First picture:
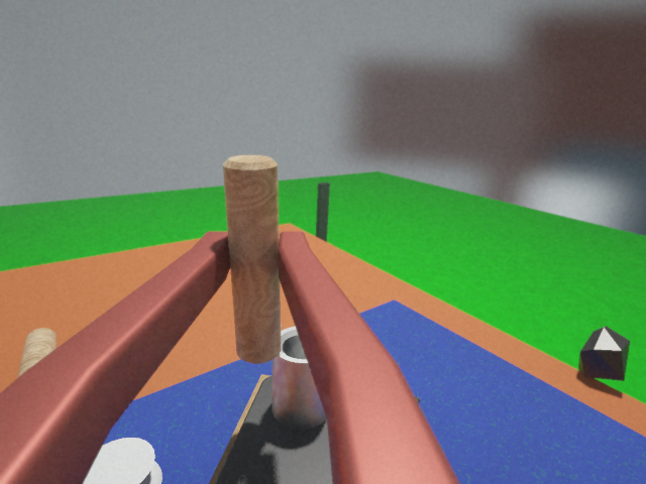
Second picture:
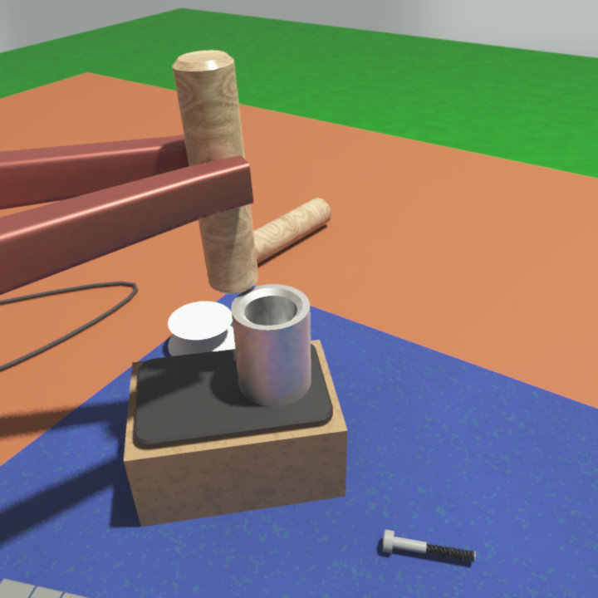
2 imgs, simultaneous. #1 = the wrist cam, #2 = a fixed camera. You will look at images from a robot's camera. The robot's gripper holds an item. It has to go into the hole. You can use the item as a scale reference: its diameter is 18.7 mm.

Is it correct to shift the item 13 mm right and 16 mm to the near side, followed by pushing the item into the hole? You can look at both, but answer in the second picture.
No. Swing the item's back end 2° right, pivoting on its tip. Then make that move, and guide it straight in.
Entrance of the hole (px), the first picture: (303, 343)
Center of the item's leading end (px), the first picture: (259, 352)
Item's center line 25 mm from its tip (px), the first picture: (256, 301)
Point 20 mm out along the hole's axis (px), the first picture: (304, 303)
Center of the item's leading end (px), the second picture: (234, 283)
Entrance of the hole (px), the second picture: (270, 305)
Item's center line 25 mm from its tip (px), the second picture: (225, 223)
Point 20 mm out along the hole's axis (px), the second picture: (267, 257)
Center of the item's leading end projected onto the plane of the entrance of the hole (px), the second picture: (234, 284)
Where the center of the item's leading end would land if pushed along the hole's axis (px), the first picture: (259, 353)
